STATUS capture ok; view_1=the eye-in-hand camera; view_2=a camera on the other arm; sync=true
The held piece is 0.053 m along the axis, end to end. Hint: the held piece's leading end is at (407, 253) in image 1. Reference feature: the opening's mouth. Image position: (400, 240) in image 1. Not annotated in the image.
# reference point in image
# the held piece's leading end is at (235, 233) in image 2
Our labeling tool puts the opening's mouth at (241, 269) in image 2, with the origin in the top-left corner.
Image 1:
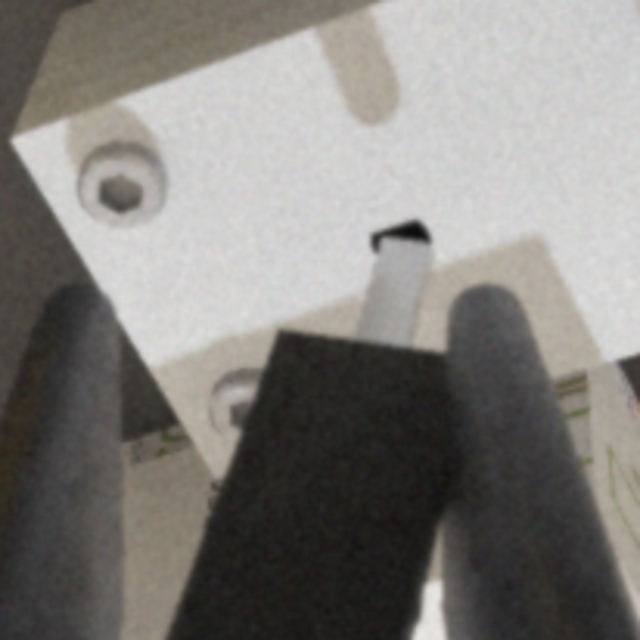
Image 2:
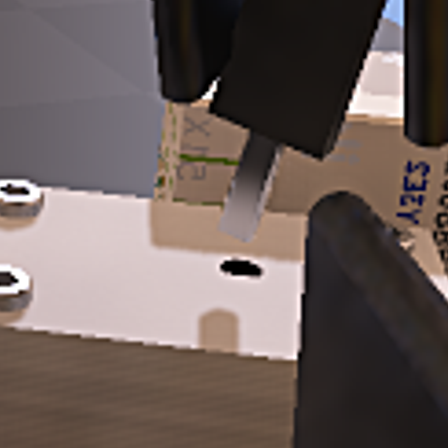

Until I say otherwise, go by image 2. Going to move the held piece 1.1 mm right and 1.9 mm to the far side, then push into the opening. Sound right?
No. Swing the held piece's tail end 9° left, pivoting on its tip. Turn it 25° counterclockwise, as seen from its tail end. Then make that move, and slide it straight in.
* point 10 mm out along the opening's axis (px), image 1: (394, 331)
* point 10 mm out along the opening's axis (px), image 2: (256, 176)
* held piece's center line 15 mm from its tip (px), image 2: (283, 91)
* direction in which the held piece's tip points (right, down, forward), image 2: [-0.23, 0.90, 0.37]
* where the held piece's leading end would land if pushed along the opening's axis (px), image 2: (228, 276)
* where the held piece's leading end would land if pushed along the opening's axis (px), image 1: (409, 213)
